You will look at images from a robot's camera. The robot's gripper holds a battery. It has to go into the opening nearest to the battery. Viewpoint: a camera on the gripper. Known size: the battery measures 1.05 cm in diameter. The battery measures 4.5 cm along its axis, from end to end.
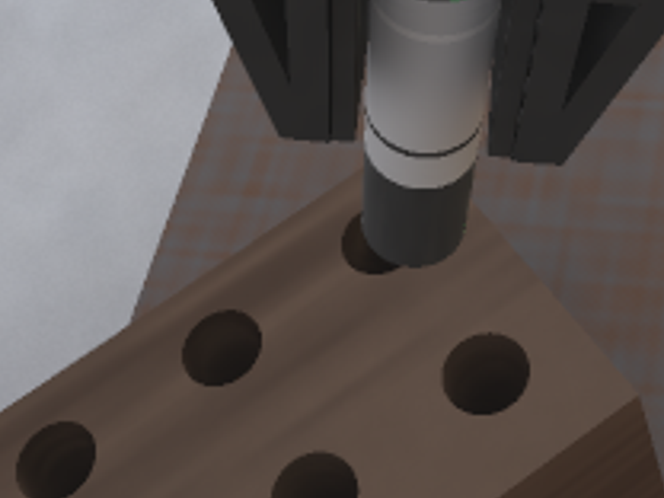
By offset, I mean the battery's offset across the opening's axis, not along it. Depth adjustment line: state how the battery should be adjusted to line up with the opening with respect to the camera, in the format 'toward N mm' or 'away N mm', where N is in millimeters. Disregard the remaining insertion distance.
away 2.2 mm
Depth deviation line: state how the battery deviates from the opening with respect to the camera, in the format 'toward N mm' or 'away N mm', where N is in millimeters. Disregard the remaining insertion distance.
toward 2.2 mm
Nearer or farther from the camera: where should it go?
farther
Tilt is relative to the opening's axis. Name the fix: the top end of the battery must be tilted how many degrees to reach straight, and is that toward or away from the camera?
10 degrees away from the camera
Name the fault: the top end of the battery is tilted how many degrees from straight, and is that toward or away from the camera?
10 degrees toward the camera
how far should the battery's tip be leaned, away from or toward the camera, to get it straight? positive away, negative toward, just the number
-10°
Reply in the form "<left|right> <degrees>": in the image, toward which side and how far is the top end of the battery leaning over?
right 14
